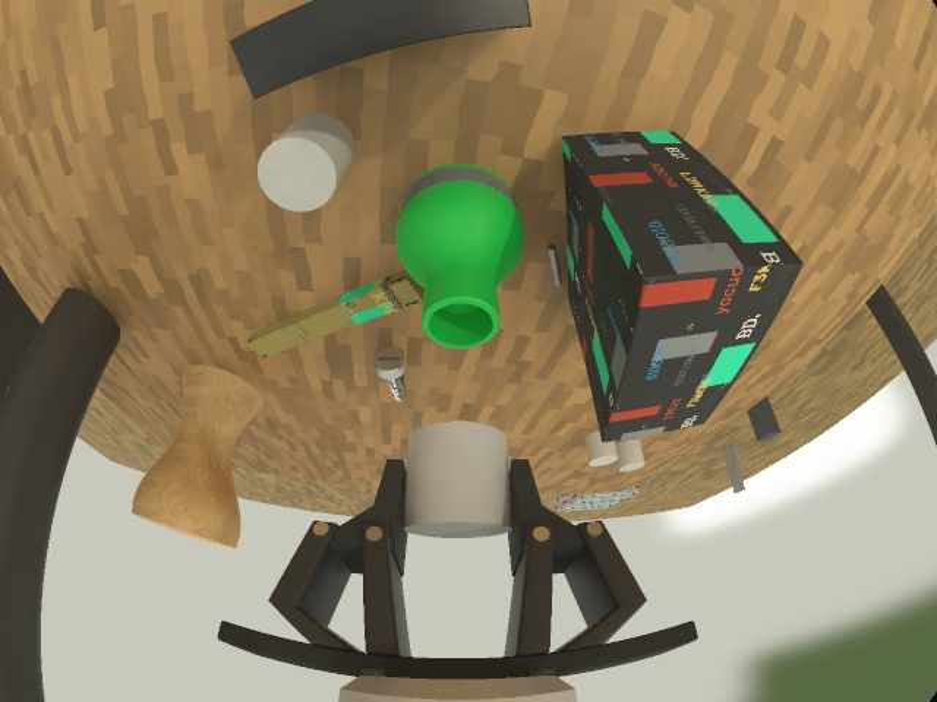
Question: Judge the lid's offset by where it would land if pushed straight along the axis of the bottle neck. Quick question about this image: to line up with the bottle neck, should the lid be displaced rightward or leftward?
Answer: It should be displaced rightward.
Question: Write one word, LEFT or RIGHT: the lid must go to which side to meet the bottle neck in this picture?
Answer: RIGHT
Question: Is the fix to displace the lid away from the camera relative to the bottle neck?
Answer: No
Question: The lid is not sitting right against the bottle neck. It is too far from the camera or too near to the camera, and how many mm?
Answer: Too far from the camera, by 18.6 mm.
